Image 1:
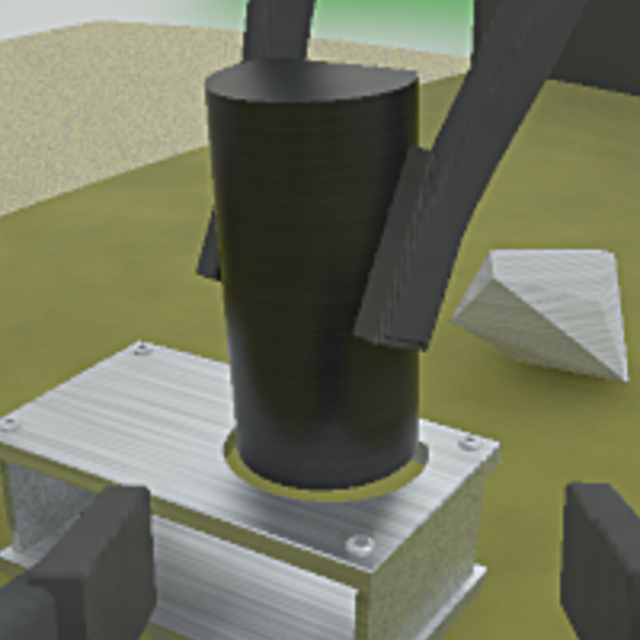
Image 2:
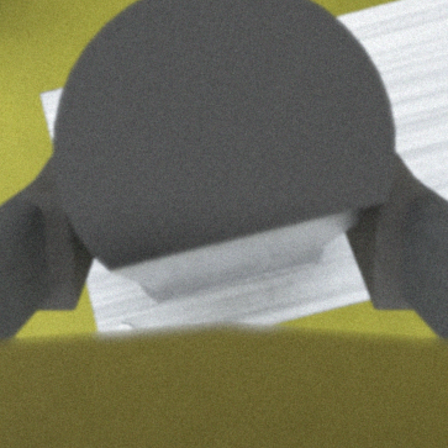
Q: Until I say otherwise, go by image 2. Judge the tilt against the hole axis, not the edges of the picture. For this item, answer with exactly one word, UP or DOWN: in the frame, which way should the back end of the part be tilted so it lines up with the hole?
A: DOWN

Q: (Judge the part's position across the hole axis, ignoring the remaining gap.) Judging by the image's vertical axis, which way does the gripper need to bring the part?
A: Up

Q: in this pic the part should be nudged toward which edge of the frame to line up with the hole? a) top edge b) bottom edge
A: a

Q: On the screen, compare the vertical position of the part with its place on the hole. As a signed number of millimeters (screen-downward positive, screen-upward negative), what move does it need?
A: -0.7 mm
